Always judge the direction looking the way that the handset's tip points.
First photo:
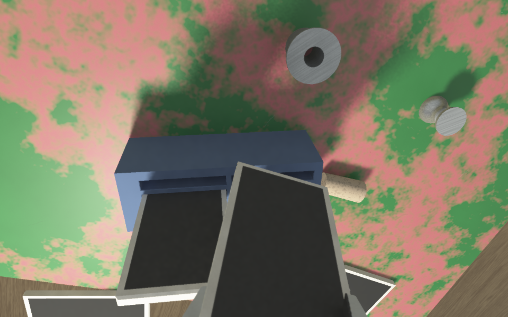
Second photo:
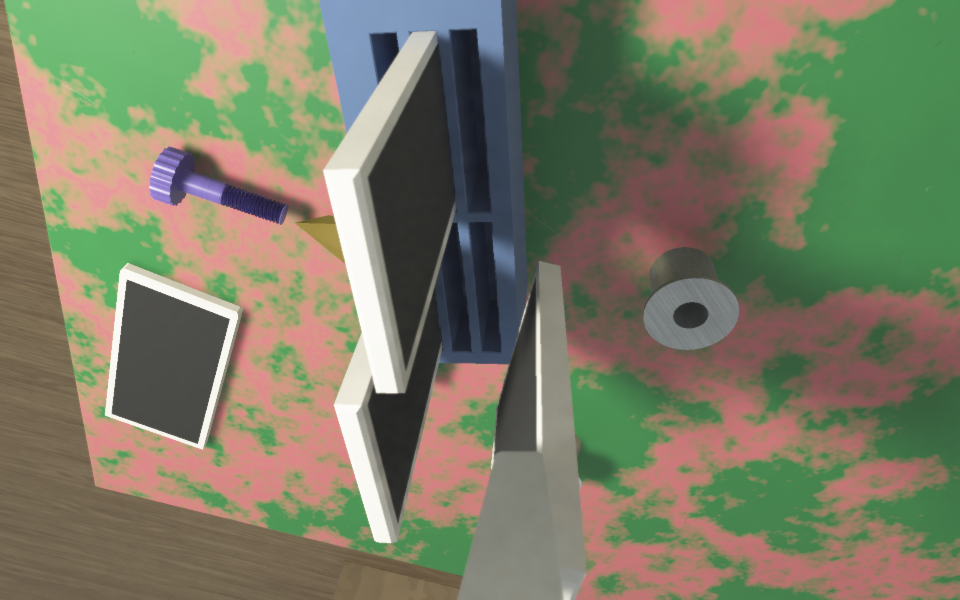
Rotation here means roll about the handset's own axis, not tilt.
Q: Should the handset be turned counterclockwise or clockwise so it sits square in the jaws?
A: counterclockwise
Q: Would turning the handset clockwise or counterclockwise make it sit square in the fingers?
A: counterclockwise
